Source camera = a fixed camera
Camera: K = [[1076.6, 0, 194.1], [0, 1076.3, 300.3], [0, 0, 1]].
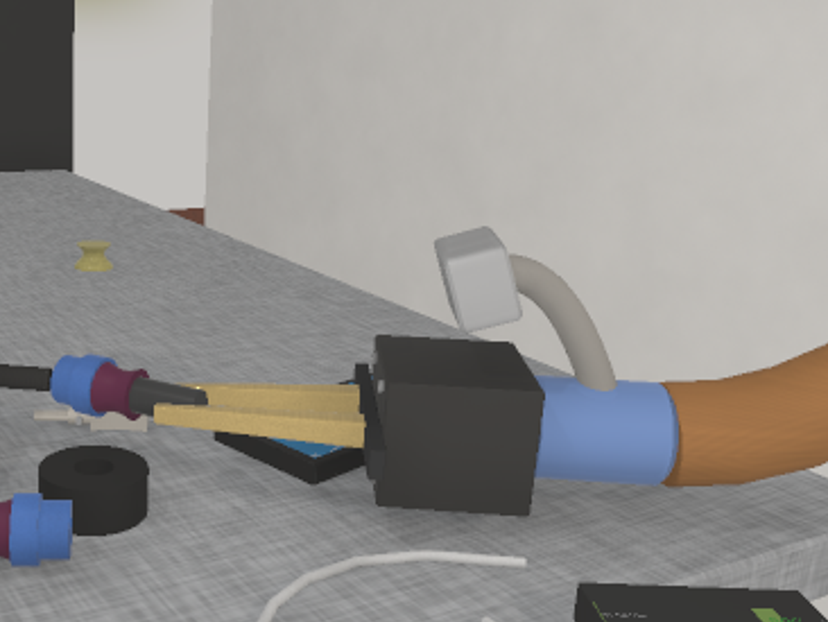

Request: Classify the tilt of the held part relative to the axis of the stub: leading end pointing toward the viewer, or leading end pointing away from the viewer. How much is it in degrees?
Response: Away, 17 deg
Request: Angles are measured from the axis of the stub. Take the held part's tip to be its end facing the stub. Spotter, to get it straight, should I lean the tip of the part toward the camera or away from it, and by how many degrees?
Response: Toward the camera, 17°
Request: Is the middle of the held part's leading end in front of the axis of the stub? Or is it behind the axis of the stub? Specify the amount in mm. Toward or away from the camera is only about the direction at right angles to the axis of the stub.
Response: Hard to tell from this view: somewhere between 1.0 mm in front and 15.0 mm behind. I'd look again from closer, or from another side.
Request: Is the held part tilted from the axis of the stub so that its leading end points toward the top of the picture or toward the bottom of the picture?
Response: Up
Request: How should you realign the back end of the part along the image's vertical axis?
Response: Tilt it up
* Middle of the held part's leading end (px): (63, 378)
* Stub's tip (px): (50, 379)
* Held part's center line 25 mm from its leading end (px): (113, 389)
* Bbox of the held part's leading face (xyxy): [50, 354, 76, 402]
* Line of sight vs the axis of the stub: 76 deg
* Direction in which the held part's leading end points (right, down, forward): [-0.90, -0.15, 0.41]
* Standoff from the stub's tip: 4.2 mm
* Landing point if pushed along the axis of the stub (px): (54, 378)
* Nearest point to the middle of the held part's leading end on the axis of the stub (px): (60, 380)
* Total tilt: 18 deg
